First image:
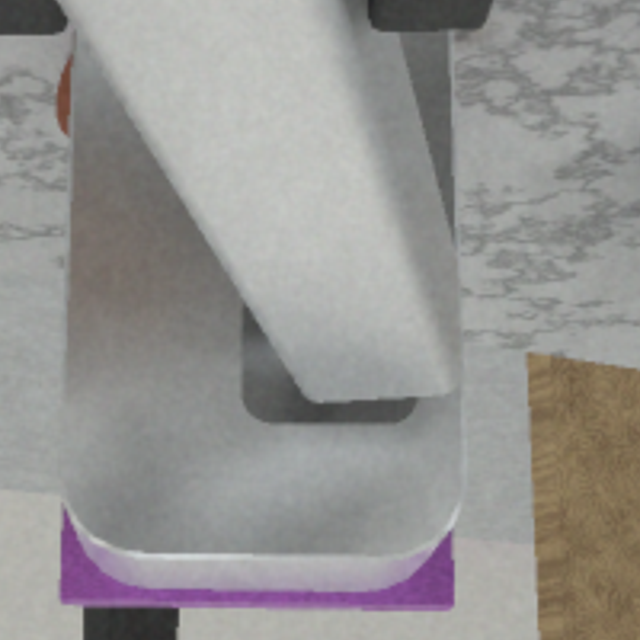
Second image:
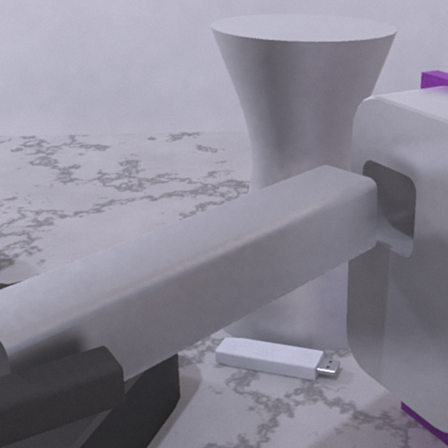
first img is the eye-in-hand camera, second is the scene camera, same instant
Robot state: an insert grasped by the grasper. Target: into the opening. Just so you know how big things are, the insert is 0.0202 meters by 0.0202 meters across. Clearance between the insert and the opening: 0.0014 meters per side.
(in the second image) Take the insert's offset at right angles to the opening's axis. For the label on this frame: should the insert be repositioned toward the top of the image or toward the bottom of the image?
Bottom
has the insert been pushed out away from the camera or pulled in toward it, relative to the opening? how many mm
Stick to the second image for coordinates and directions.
pushed out away from the camera, 4.7 mm
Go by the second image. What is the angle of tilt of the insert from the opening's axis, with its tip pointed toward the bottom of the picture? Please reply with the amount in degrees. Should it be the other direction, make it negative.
-8
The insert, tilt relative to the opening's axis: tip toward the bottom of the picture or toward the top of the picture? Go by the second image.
up
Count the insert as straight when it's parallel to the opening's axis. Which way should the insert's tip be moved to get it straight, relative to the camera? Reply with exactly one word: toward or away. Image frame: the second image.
toward
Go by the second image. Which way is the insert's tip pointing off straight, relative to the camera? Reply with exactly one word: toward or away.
away
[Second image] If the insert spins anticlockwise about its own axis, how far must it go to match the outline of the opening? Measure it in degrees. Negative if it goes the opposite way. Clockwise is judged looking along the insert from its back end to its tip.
0
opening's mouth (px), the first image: (328,339)
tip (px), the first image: (378,323)
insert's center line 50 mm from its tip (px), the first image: (306,152)
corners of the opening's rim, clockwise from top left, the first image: (242,257), (414,258), (418,424), (241,423)
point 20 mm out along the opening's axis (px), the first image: (340,290)
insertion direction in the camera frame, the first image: [0.07, 0.25, 0.97]
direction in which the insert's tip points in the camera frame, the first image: [0.30, 0.28, 0.91]
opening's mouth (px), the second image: (387,208)
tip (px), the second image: (347,206)
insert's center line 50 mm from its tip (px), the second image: (202,272)
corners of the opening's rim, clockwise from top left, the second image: (363,156), (417,180), (412,261), (360,232)
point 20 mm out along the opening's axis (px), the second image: (326,223)
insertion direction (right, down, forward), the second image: [0.80, -0.18, 0.57]
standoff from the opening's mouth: 9.3 mm
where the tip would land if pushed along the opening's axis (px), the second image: (374,199)
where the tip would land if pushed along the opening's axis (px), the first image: (371,344)
